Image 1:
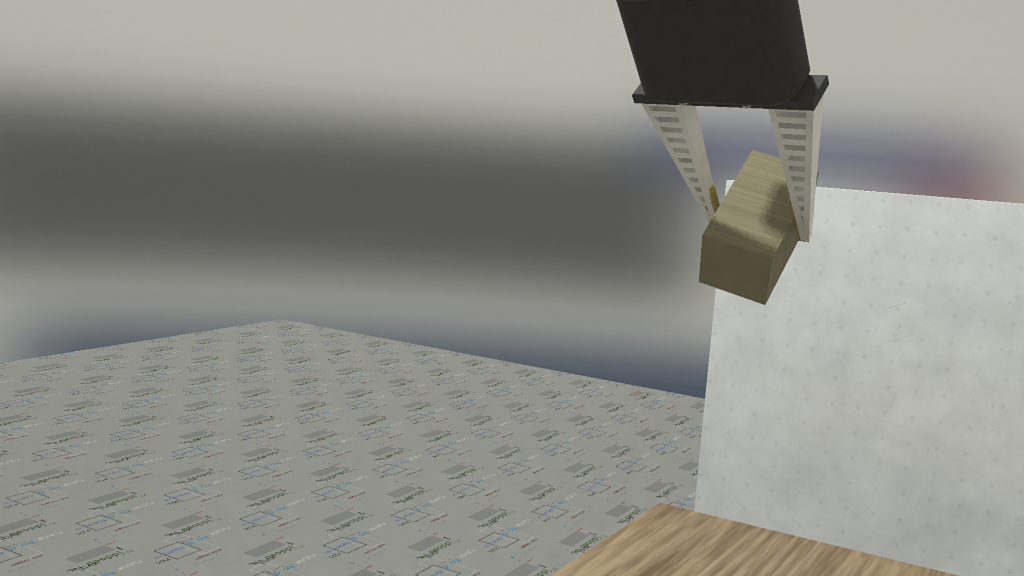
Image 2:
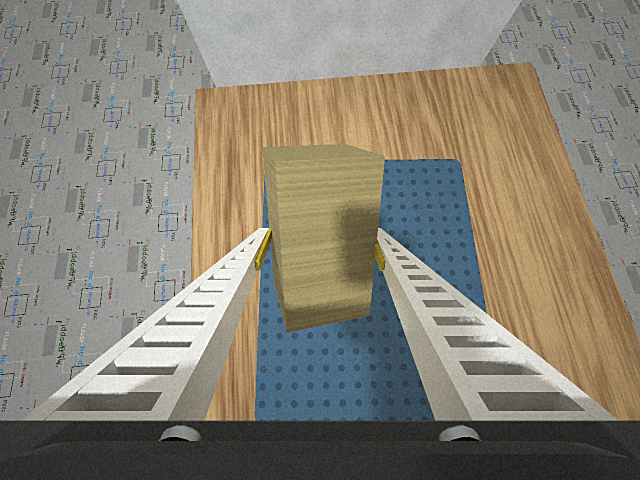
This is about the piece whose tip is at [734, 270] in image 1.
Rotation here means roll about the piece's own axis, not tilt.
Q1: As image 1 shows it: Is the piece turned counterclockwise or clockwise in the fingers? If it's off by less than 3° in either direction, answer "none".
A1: Clockwise
